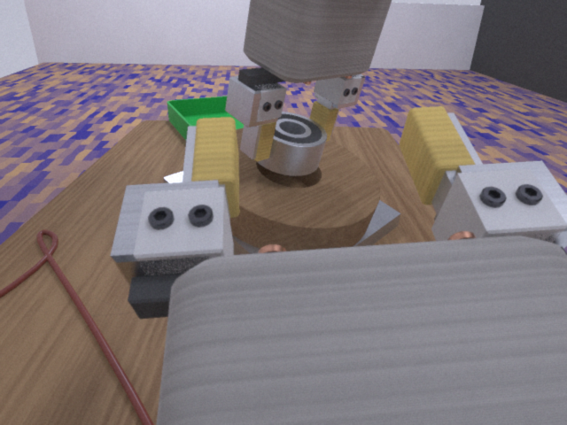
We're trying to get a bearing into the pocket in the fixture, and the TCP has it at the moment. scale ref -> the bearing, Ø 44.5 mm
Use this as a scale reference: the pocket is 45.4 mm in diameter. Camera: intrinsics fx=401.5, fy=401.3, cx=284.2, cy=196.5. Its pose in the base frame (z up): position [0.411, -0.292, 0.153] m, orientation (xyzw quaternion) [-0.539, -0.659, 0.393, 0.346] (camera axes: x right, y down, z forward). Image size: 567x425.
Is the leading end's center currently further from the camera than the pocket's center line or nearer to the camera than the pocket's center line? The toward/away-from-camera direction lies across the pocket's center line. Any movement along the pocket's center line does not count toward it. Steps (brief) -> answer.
Leading end at x=285, y=156, pocket at x=289, y=167
Gap along the axis ≈ 11.1 mm
Pushed straight in, it lands at x=282, y=170
Its miss has a component of 4.1 px nearer to the camera
Scale that way ≈ 0.78 px/mm
Offset = 4.1 / 0.78 = 5.3 mm
Answer: Nearer
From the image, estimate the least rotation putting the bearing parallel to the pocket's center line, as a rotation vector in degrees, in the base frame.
[0, 0, 0]
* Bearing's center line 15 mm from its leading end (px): x=290, y=135
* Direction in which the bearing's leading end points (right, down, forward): [-0.21, 0.79, 0.58]
